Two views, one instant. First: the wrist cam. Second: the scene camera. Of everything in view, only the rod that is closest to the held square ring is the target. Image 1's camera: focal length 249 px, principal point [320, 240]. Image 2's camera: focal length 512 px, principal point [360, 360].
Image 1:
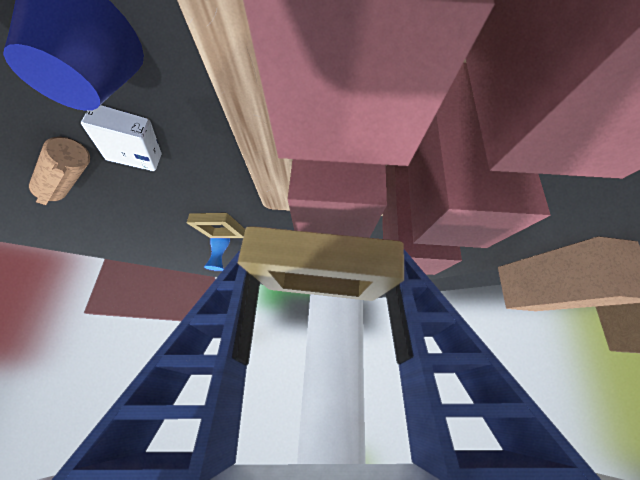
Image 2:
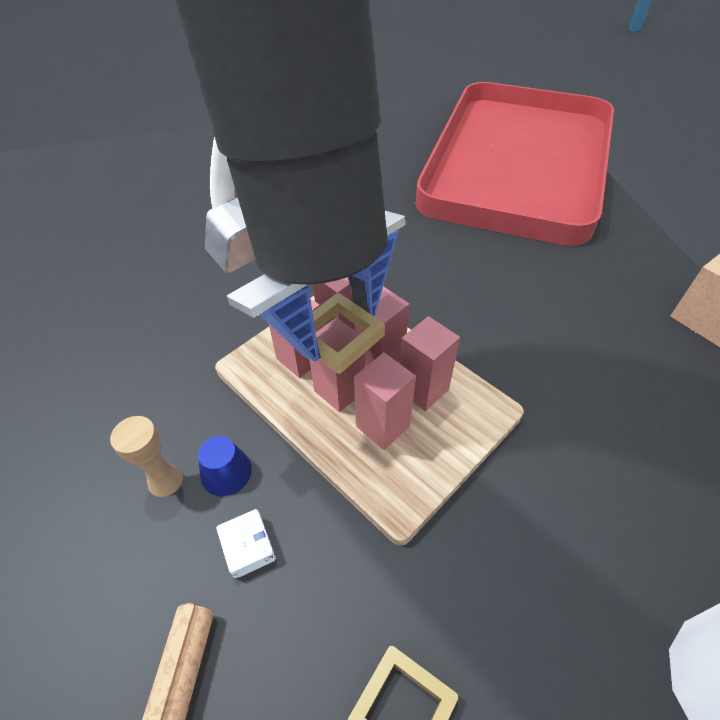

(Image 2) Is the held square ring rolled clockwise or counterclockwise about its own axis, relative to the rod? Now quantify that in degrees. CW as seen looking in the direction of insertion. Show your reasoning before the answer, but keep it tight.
Across its leading end, its midline runs from [315, 356] to [361, 318]
Matched to the rod, that would run from [314, 356] to [362, 318]
So it's rolled about 1° counterclockwise
=> Counterclockwise, 1 deg
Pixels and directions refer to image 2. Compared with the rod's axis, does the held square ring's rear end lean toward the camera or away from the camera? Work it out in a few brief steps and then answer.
If it were straight, the held square ring would be seen about 41° from end-on
It's seen about 39° from end-on
Its rear end leans 41 - 39 = 2° toward the camera, so its leading end points away from the camera
=> Toward
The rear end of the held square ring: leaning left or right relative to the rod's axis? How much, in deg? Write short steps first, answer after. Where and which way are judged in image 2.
Leading end at [339, 336]
10 mm back along its center line: [337, 325]
If it were straight, that would be at [338, 325]
The difference has a component of 0.6 px left
At about 1.74 px/mm, that's 0.6 / 1.74 = 0.3 mm
Its rear end leans asin(0.3 / 10) = 2° that way, so its leading end points right
=> Left, 2 deg
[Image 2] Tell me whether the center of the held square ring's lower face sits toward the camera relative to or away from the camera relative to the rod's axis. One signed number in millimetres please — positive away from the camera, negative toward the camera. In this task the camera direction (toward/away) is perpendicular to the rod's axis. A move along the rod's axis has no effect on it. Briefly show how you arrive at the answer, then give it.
Image 2: leading end at [339, 336], rod at [335, 338]
Image 1: leading end at [323, 256], rod at [333, 223]
Let g be the gap along the axis, d the offset away from image 2's camera, and s the offset to the right in image 2
s ≈ 2.1 mm
In image 2 it looks 1.0 mm out along the axis: 0.66 g + 0.76 d = 1.0
In image 1 it looks 10.7 mm out along the axis: 0.91 g - 0.31 d + 0.29 s = 10.7
Solving: g = 8.9 mm, d = -6.4 mm
=> -6.4
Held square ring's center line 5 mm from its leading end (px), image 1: [321, 272]
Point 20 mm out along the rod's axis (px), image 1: [330, 289]
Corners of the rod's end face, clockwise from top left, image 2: [306, 339], [336, 317], [365, 338], [335, 361]
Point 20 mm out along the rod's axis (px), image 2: [334, 316]
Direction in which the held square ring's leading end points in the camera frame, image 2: [0.04, 0.60, 0.80]
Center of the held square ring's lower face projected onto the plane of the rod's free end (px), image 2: [339, 346]
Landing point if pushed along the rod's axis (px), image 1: [324, 230]
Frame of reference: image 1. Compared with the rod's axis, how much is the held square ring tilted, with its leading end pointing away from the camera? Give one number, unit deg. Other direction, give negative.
0
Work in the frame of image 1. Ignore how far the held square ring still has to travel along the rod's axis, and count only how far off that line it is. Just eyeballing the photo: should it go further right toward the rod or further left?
It should go further right.
